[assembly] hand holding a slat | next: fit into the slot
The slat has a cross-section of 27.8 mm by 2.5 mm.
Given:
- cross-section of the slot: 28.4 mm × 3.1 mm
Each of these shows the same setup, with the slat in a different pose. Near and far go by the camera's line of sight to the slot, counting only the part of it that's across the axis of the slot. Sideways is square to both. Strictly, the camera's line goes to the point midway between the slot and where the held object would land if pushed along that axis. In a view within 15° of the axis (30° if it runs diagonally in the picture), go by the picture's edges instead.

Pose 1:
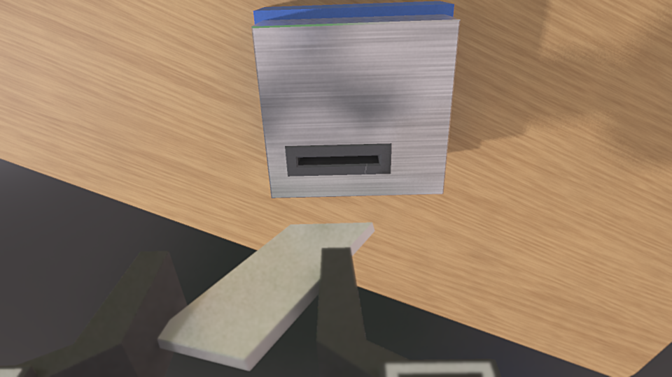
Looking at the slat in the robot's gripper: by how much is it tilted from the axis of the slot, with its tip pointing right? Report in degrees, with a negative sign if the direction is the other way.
29
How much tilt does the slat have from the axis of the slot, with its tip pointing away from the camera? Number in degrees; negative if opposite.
-1
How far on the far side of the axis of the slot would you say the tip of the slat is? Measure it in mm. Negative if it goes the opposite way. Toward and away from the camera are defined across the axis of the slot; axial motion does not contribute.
5.5
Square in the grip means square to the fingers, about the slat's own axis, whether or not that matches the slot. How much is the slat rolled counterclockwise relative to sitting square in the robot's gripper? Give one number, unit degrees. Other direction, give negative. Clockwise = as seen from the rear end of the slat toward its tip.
16
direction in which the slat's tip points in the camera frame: [0.50, -0.39, 0.77]
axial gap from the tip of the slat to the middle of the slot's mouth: 34.3 mm

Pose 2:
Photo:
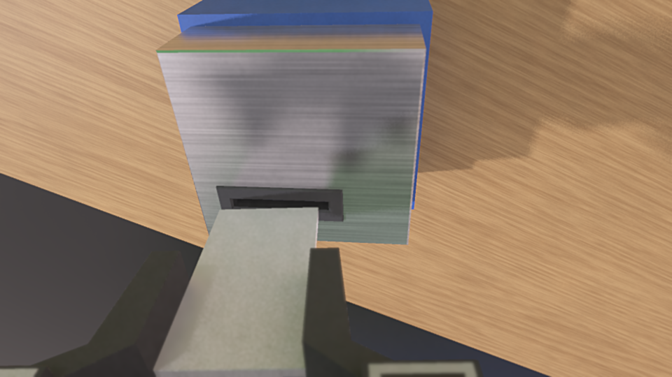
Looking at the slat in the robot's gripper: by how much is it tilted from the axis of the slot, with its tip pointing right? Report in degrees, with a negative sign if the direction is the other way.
-4
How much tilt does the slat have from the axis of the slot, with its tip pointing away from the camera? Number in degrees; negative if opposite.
4
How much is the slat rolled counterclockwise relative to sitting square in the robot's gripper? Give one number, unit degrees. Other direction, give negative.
0
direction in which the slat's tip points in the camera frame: [0.01, -0.55, 0.84]
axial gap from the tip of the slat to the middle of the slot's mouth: 3.5 mm
